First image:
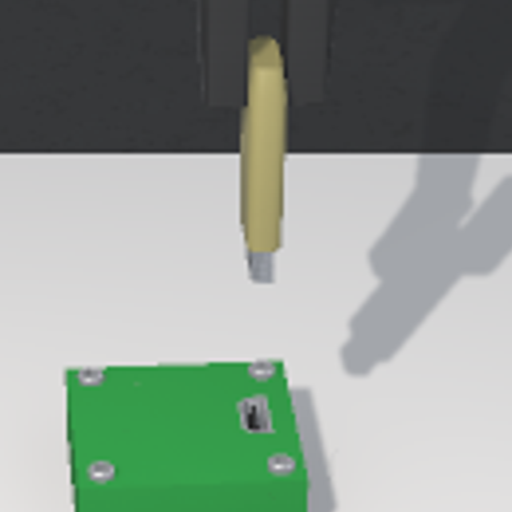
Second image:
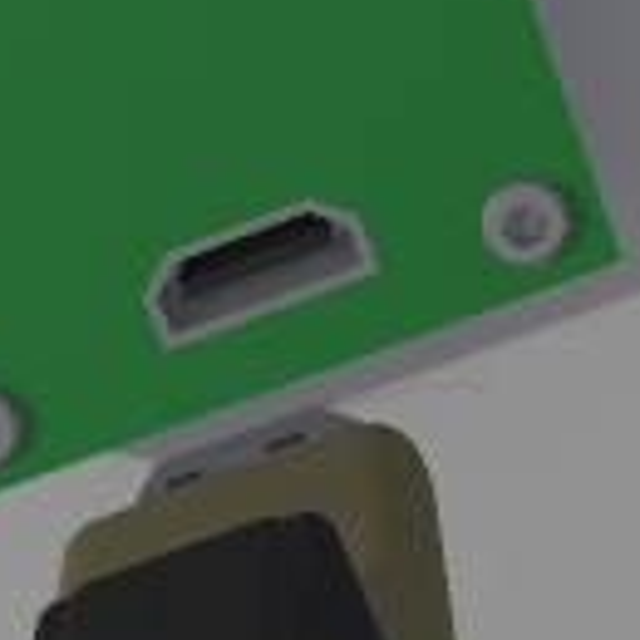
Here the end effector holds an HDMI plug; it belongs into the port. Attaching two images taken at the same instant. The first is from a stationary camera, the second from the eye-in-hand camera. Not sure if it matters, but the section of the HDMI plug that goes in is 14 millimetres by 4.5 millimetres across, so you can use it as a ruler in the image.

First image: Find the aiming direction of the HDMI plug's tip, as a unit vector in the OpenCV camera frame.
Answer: [0.02, 0.78, 0.62]

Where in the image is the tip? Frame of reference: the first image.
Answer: (259, 269)

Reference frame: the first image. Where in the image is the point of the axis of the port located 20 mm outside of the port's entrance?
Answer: (257, 336)

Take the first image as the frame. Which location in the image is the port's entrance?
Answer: (254, 415)

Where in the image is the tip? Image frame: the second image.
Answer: (249, 466)

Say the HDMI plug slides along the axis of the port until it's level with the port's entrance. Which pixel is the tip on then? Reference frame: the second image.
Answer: (254, 268)

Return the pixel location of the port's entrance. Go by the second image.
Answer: (254, 268)

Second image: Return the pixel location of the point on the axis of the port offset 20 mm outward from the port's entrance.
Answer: (251, 367)

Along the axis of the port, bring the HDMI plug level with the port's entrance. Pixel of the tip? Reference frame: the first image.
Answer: (254, 415)

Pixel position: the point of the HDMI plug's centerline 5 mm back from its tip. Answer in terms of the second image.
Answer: (248, 500)

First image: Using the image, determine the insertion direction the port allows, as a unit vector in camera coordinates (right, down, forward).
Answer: [0.02, 0.78, 0.62]

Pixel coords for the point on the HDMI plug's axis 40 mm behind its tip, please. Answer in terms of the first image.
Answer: (264, 97)

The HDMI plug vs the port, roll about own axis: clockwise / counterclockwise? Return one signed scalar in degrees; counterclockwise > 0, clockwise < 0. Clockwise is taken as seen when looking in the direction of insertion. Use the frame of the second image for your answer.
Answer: 0

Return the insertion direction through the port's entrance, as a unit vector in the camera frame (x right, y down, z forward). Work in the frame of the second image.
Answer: [0.01, -0.41, 0.91]

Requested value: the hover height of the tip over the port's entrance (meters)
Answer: 0.037 m
